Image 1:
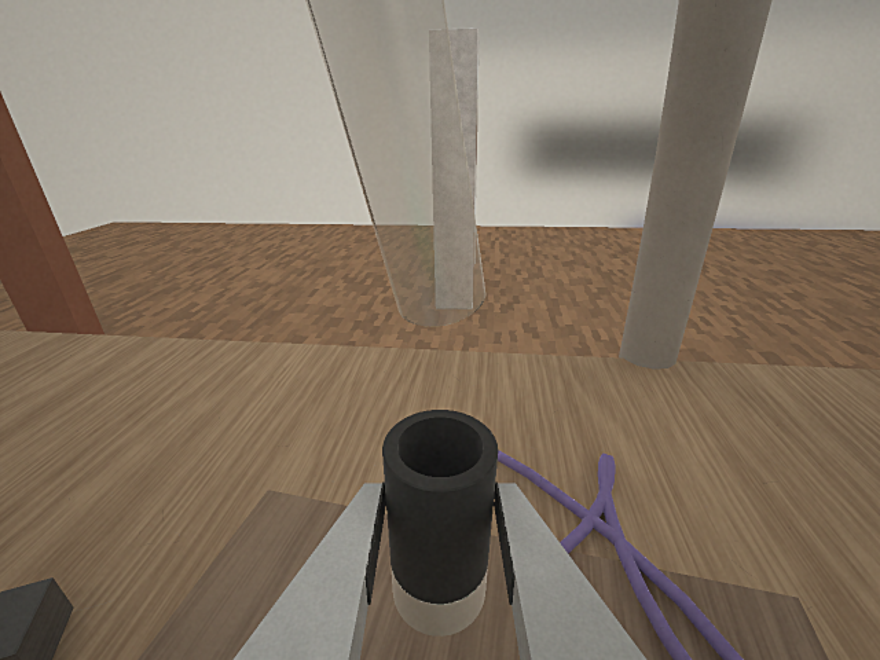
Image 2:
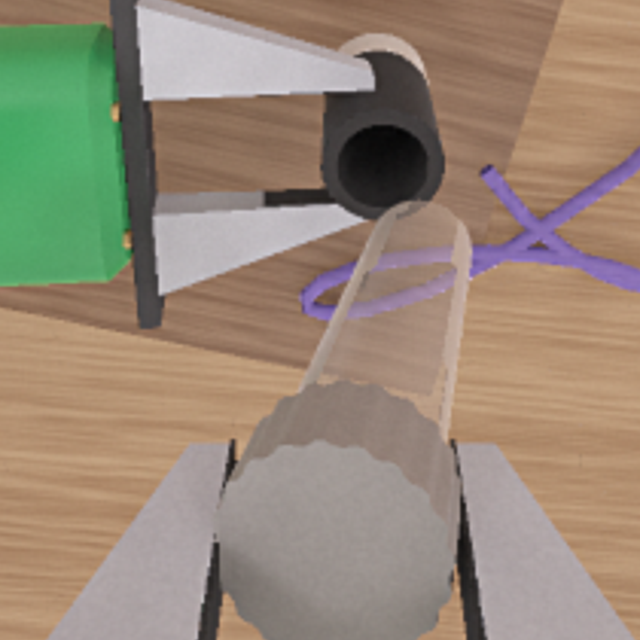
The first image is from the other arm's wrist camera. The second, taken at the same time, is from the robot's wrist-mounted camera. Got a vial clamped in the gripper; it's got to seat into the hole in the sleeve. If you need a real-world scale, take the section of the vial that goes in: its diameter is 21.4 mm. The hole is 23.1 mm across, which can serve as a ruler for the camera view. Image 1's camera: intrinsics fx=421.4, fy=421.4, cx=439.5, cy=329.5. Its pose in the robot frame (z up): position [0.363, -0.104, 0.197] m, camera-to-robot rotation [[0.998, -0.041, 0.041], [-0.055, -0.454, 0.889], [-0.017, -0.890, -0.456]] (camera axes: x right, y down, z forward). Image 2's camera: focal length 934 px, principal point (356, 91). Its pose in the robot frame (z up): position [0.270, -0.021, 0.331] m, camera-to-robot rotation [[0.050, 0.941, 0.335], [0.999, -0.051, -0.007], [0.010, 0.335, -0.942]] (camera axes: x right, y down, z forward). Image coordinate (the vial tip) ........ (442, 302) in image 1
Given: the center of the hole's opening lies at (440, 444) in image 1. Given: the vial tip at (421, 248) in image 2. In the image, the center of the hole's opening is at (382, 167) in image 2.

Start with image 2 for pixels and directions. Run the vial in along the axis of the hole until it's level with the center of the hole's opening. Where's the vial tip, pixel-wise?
(409, 168)
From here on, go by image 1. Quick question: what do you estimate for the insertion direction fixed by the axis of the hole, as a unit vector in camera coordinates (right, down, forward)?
[-0.01, 0.89, 0.46]
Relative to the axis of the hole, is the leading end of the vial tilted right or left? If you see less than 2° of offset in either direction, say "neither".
right
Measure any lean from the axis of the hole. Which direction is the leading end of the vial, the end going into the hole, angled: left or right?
right
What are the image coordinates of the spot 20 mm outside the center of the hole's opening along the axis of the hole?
(440, 382)
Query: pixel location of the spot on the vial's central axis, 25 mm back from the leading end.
(420, 202)
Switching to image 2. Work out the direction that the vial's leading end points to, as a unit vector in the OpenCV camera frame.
[0.16, -0.17, 0.97]
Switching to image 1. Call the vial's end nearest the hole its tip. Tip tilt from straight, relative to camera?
10° away from the camera.
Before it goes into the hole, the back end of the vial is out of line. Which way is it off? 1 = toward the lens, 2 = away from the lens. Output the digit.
1
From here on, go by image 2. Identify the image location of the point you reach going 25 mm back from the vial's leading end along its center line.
(407, 292)
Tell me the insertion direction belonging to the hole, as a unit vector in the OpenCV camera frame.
[-0.01, -0.36, 0.93]
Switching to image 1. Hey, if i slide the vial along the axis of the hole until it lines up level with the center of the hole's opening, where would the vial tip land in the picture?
(441, 428)
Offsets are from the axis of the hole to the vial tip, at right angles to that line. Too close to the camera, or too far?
Too far.
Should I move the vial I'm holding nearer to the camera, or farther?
I should move it nearer.
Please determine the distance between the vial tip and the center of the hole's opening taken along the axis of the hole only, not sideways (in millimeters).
39
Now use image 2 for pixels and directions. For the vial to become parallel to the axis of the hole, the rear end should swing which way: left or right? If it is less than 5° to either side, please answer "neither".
right
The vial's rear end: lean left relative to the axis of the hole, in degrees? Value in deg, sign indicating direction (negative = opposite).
9
